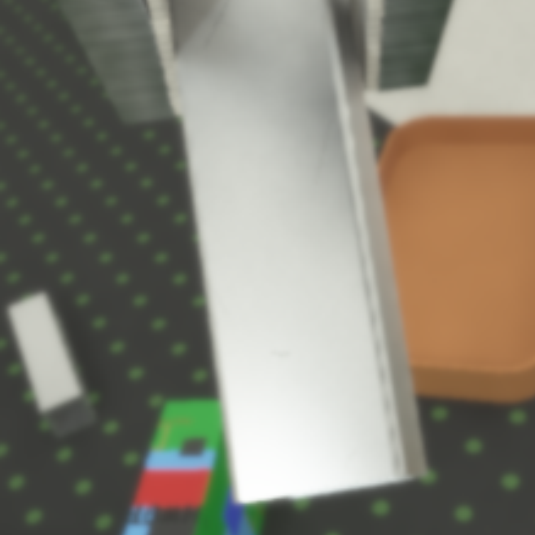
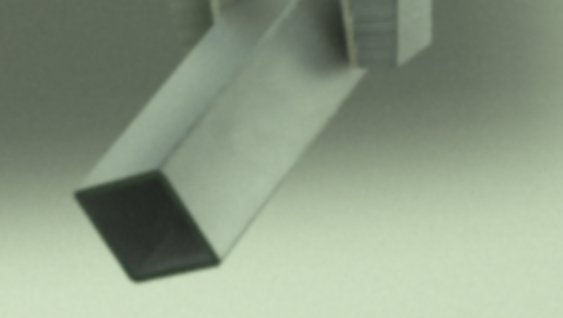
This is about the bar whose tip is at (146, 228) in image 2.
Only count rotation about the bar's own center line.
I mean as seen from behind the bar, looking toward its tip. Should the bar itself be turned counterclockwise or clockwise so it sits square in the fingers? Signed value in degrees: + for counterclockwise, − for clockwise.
15
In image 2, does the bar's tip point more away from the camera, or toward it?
Toward
